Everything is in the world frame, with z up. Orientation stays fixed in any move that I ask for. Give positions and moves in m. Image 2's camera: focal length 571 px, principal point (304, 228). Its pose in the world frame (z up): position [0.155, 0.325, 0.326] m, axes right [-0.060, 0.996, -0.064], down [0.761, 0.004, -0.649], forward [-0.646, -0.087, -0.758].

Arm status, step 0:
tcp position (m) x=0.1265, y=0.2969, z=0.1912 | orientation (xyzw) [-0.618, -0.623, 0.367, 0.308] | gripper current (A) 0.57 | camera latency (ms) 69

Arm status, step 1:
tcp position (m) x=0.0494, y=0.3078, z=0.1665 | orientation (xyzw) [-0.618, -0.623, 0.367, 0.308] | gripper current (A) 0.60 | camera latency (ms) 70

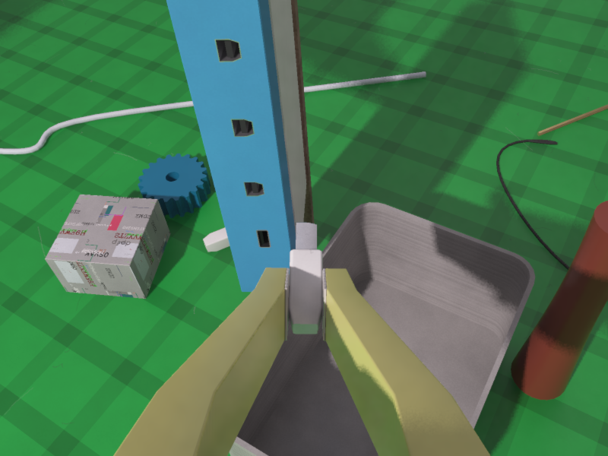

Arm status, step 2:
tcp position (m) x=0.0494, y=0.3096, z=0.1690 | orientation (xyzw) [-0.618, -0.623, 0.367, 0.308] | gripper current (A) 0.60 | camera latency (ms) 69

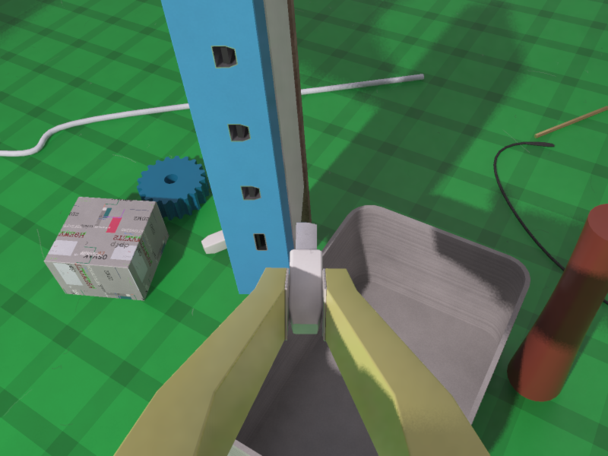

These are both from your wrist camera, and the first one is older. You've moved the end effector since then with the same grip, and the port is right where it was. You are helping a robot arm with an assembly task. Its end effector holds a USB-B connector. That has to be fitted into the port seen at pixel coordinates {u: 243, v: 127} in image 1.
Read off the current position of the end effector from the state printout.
x=0.0494, y=0.3096, z=0.1690
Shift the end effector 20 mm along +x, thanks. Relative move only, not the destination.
x=0.0200, y=0.0000, z=0.0000
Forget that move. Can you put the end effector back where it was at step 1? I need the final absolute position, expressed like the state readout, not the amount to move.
x=0.0494, y=0.3078, z=0.1665
